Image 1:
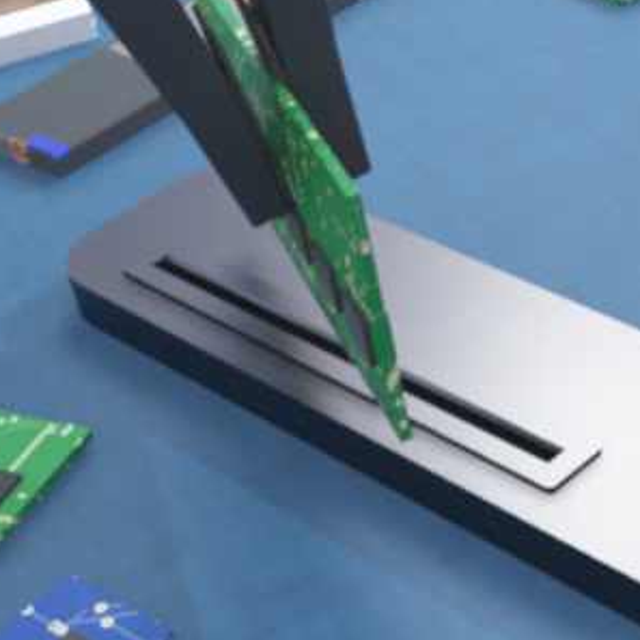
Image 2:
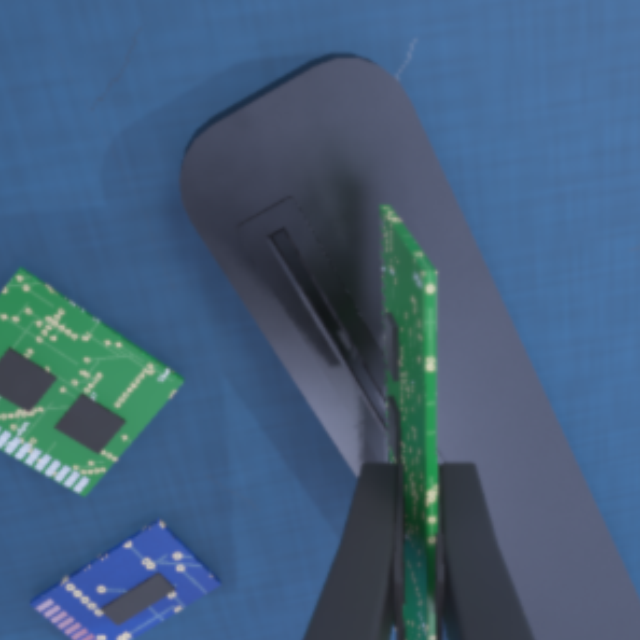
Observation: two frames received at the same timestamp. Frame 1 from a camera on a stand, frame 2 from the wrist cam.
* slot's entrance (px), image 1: (341, 349)
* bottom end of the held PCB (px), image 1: (314, 289)
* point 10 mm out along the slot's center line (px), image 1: (329, 293)
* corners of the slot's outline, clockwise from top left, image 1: (160, 266), (172, 258), (554, 447), (541, 456)
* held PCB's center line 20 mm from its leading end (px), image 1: (286, 168)
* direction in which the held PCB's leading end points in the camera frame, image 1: [0.13, 0.81, 0.57]
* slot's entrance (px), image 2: (390, 425)
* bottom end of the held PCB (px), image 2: (391, 439)
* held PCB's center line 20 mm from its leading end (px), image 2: (411, 496)
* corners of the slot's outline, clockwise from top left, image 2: (273, 244), (286, 237), (480, 565), (470, 570)
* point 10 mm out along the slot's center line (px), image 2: (400, 451)
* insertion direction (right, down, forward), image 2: [-0.20, -0.49, 0.85]
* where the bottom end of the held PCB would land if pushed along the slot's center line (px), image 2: (382, 414)
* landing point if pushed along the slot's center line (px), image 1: (326, 343)
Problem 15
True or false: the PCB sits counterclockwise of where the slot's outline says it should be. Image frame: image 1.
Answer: False.
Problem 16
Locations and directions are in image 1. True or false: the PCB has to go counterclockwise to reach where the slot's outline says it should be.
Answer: True.
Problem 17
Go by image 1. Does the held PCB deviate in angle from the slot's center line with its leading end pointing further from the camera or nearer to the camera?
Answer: nearer
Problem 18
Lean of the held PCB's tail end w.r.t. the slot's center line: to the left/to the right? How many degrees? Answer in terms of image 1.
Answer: 1.3° left
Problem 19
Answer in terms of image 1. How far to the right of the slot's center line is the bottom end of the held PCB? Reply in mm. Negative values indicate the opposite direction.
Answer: -1.9
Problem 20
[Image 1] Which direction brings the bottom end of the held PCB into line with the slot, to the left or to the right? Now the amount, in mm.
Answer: 1.9 mm right
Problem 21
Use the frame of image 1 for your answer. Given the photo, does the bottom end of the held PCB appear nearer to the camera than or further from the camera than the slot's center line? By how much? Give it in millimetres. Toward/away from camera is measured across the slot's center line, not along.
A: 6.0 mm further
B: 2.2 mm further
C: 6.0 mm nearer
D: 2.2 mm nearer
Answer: B
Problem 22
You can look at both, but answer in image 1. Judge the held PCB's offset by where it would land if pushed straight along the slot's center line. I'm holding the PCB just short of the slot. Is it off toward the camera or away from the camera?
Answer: It's off away from the camera.
